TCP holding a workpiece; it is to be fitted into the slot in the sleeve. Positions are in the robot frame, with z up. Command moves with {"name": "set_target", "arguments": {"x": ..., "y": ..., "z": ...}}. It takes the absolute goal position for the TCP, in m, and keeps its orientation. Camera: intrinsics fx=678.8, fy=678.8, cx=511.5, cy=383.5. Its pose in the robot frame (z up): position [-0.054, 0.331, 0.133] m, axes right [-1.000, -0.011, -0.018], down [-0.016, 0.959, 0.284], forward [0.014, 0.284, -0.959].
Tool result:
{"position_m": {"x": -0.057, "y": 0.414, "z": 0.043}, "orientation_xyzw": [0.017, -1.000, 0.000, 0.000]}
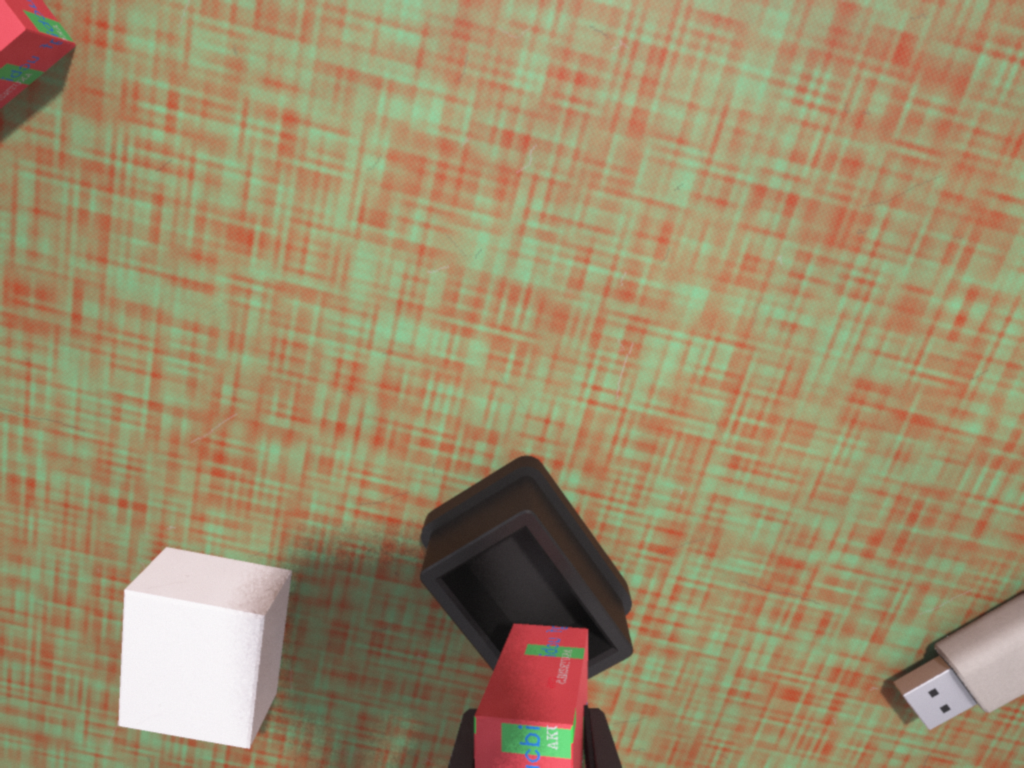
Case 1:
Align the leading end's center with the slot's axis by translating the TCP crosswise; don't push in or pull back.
{"name": "set_target", "arguments": {"x": -0.053, "y": 0.406, "z": 0.043}}
